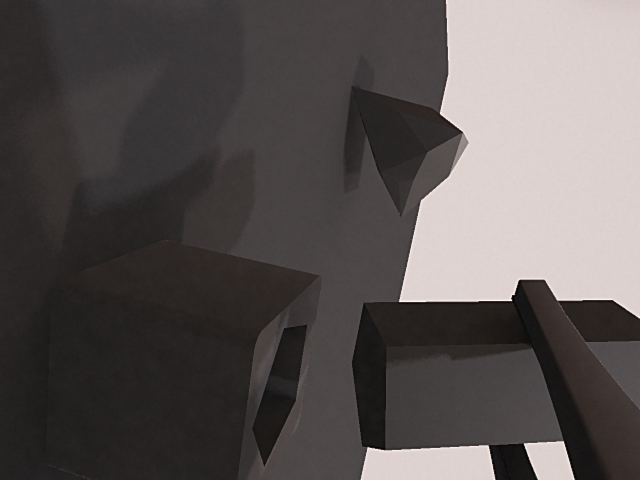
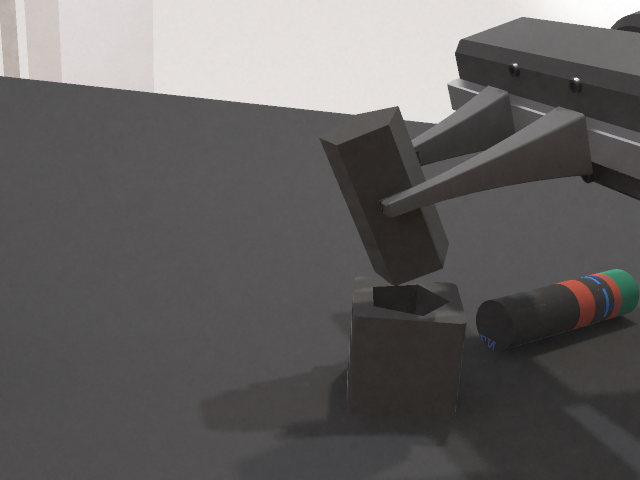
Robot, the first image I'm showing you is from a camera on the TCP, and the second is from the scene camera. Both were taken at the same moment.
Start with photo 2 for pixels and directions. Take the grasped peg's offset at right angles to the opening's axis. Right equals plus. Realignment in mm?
-0.8 mm
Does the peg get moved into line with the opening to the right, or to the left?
left
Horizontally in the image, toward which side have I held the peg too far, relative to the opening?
The right.
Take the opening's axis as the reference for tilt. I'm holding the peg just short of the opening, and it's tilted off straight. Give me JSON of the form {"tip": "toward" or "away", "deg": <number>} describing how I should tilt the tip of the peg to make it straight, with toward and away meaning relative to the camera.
{"tip": "toward", "deg": 8}
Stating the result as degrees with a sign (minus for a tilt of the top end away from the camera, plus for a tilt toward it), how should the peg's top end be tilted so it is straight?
-8°
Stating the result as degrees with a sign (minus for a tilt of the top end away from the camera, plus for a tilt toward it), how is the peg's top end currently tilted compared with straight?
+8°
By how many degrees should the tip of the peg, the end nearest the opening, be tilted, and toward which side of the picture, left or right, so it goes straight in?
24° to the left
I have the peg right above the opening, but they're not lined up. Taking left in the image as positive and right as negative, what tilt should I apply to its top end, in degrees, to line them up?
-24°
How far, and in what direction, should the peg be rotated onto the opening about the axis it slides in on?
23 degrees clockwise
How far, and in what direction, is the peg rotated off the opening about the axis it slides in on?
23 degrees counterclockwise
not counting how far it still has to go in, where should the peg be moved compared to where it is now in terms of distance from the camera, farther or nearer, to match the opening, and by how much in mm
farther, 6.3 mm
